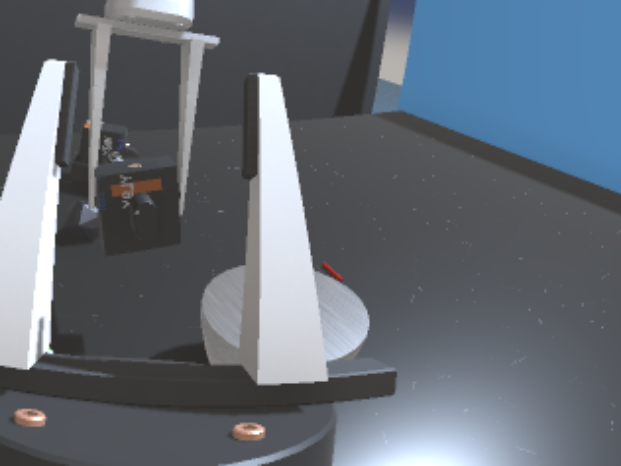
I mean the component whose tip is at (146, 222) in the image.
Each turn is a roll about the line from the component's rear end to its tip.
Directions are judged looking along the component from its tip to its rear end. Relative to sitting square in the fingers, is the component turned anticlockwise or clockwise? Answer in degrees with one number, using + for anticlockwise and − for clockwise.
14

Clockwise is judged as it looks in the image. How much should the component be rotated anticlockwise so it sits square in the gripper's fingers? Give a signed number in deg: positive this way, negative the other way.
-14

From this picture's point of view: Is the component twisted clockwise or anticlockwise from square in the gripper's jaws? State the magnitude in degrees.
Anticlockwise, 14°
